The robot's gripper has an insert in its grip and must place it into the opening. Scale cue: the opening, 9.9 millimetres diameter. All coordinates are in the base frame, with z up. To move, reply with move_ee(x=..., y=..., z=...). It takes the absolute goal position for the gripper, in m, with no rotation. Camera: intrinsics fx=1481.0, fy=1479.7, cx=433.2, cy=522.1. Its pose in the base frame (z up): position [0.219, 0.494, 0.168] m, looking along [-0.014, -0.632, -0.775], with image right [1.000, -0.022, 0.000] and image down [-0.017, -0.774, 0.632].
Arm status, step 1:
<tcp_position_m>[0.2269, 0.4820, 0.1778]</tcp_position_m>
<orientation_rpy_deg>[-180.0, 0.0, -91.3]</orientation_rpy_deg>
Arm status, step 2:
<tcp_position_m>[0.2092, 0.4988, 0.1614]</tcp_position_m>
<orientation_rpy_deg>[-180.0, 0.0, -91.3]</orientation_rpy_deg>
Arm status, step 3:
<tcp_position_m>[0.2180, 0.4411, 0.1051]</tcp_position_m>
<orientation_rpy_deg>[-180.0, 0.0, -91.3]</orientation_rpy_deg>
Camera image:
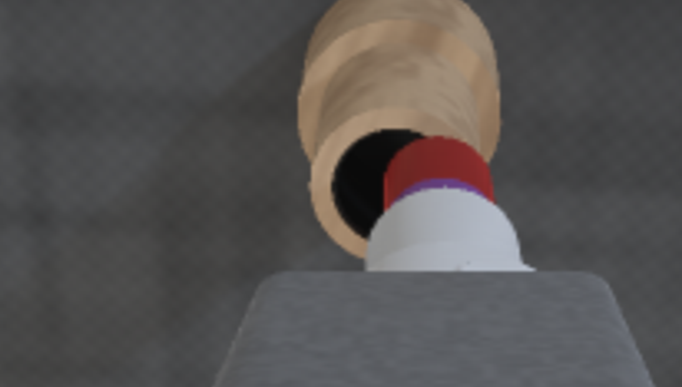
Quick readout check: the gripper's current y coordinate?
0.4411
